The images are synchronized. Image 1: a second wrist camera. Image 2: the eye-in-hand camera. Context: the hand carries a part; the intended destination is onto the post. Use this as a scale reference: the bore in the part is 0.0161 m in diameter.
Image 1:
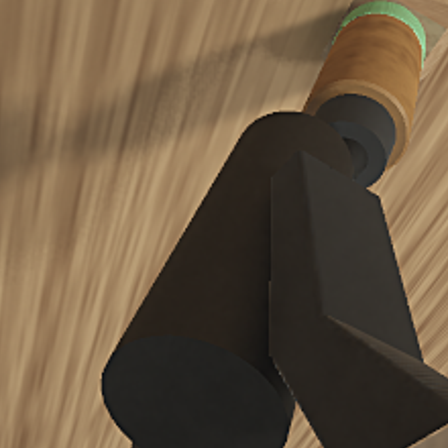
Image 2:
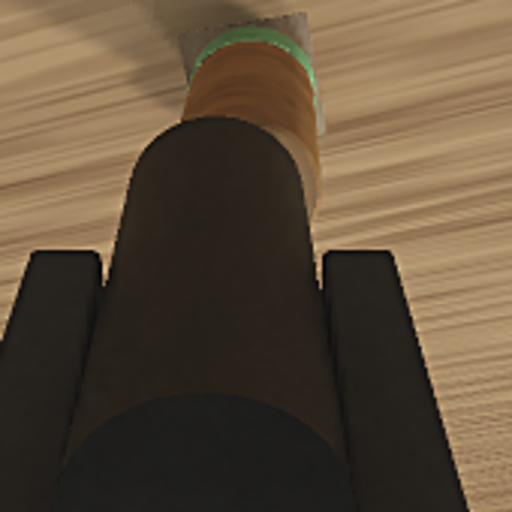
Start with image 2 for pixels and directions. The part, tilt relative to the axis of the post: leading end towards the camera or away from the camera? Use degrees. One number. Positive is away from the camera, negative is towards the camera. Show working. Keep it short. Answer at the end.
If it were straight, the part would be seen about 25° from end-on
It's seen about 24° from end-on
Its back end leans 25 - 24 = 1° towards the camera, so its leading end points away from the camera
Final answer: 1
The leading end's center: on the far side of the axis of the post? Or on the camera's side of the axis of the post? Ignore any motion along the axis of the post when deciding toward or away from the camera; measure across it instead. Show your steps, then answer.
Image 2: leading end at [215, 197], post at [238, 247]
Image 1: leading end at [293, 164], post at [339, 176]
Let g be the gap along the axis, d the offset away from image 2's camera, and s the offset to the right in image 2
s ≈ -3.1 mm
In image 2 it looks -5.1 mm out along the axis: 0.47 g + 0.88 d + 0.03 s = -5.1
In image 1 it looks -7.5 mm across the axis (right is positive): 0.85 d + 0.53 s = -7.5
Solving: g = 2.2 mm, d = -6.9 mm
Final answer: camera's side
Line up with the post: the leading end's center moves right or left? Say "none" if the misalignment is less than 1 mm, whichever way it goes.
right
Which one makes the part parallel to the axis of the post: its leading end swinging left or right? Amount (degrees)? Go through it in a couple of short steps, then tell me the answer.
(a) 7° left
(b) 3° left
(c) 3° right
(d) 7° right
Leading end at [215, 197]
30 mm back along its center line: [210, 352]
If it were straight, that would be at [192, 354]
The difference has a component of 17.7 px right
At about 12.44 px/mm, that's 17.7 / 12.44 = 1.4 mm
Its back end leans asin(1.4 / 30) = 3° that way, so its leading end points left
Final answer: c
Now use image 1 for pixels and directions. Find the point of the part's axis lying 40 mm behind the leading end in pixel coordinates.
[219, 345]
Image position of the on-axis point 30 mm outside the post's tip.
[299, 305]
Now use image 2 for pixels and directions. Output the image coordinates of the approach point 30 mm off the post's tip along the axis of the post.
[223, 411]
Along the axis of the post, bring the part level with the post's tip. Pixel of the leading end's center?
[217, 188]
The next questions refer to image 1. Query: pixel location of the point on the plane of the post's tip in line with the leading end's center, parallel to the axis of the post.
[296, 157]
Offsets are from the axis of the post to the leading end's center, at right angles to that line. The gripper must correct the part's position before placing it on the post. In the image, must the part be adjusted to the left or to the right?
To the right
